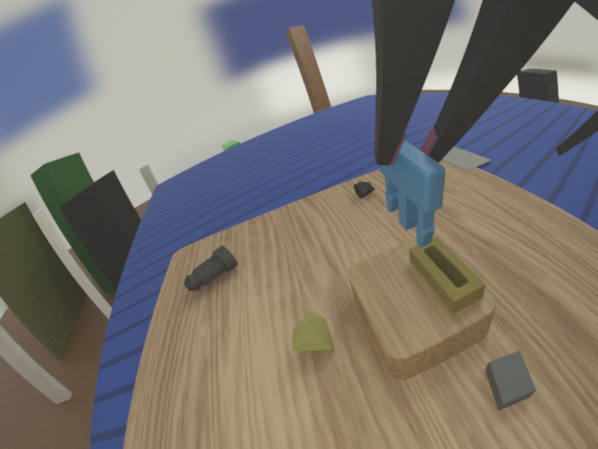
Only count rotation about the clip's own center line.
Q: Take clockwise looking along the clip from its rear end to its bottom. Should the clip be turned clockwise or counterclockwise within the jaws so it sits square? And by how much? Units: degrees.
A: Clockwise, 14.7°
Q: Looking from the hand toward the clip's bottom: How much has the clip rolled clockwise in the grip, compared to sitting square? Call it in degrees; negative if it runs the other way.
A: -14.7
